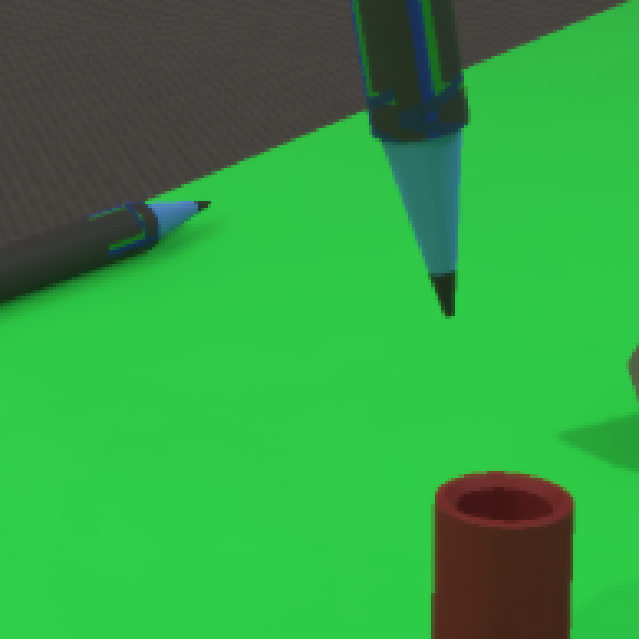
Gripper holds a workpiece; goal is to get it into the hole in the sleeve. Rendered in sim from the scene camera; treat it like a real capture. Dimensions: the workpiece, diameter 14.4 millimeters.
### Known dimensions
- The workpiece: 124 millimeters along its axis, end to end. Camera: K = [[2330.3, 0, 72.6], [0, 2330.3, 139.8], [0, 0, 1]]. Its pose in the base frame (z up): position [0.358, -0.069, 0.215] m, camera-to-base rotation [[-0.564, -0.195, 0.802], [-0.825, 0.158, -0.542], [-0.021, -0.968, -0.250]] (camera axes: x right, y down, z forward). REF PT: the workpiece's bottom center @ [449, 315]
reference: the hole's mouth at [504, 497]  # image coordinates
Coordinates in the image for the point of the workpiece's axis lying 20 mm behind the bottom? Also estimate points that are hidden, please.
[429, 189]
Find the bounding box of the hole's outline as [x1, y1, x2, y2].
[455, 478, 553, 517]
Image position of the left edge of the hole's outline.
[455, 495]
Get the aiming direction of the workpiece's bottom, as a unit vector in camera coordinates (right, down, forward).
[0.19, 0.94, 0.29]
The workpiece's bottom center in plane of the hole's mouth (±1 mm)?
No
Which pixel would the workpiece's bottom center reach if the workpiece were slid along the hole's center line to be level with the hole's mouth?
[444, 532]
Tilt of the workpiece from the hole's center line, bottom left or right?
Right
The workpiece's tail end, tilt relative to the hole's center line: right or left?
Left
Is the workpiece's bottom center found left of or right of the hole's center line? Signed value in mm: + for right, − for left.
-8.9
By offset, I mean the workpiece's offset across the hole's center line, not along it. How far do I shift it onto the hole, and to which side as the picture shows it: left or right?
8.9 mm to the right
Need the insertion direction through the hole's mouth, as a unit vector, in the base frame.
[0.00, 0.00, -1.00]
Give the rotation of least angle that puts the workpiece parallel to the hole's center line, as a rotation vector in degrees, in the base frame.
[9, -3, 0]
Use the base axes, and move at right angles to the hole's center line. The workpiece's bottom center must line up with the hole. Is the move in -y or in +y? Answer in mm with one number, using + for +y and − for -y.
-16.6
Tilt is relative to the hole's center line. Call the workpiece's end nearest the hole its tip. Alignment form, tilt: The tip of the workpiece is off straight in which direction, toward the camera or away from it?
The tip is off straight by 4° away from the camera.
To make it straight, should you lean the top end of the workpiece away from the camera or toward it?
away
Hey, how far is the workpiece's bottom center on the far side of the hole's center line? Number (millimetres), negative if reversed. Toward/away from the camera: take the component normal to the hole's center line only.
-14.7
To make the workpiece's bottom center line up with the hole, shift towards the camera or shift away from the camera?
Away
